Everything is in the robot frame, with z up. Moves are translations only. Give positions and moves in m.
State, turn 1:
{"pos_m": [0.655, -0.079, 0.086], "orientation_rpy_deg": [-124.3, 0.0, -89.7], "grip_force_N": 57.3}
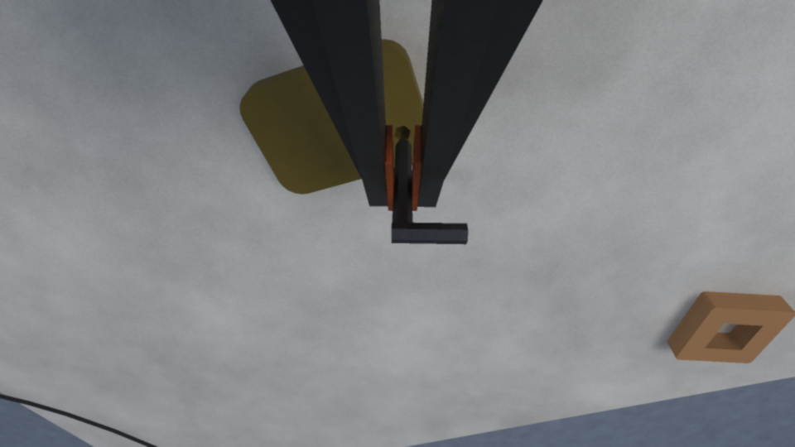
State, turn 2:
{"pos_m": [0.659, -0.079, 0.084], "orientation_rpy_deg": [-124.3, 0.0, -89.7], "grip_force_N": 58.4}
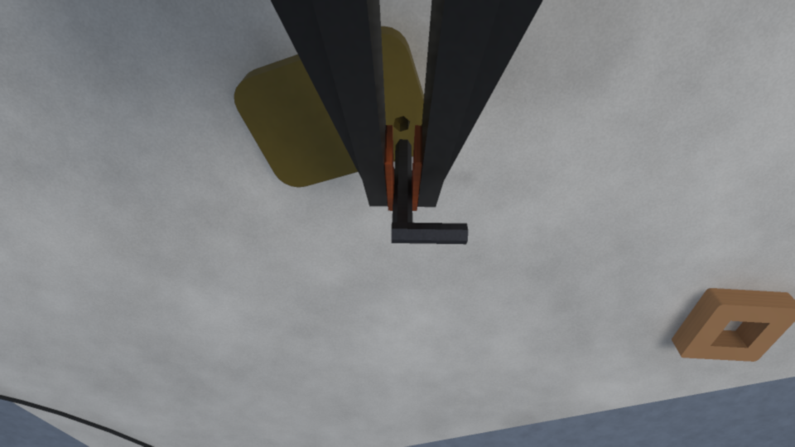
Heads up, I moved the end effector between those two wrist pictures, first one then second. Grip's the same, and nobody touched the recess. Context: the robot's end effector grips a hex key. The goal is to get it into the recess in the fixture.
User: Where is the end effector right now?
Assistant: [0.659, -0.079, 0.084]
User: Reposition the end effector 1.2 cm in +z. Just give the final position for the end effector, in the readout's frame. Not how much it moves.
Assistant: [0.659, -0.079, 0.096]
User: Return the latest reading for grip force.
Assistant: 58.4 N
